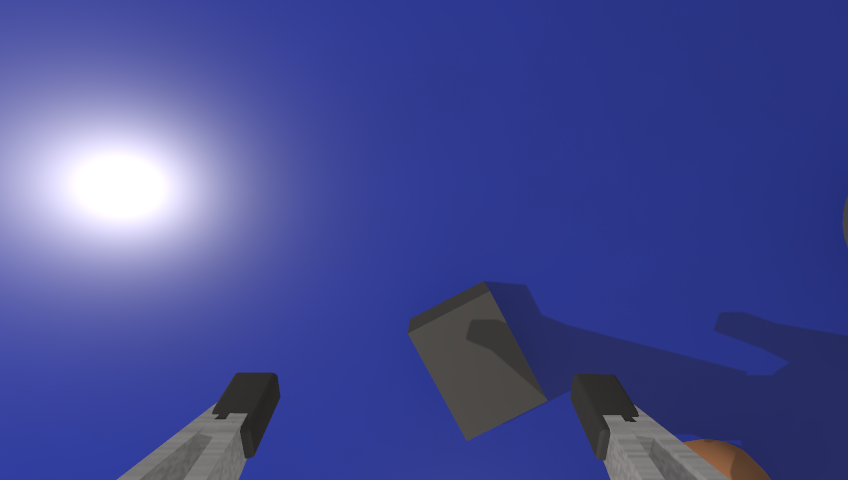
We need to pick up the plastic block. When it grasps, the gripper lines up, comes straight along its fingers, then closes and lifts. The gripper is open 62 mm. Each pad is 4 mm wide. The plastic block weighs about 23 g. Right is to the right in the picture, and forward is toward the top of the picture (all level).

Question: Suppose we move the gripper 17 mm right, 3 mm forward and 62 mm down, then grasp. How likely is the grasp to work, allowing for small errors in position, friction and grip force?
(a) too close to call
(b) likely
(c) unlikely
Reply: c

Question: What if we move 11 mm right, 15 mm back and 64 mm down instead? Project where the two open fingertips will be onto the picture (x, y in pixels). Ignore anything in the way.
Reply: (369, 350) and (541, 351)

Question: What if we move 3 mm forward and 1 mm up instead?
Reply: (277, 372) and (572, 373)
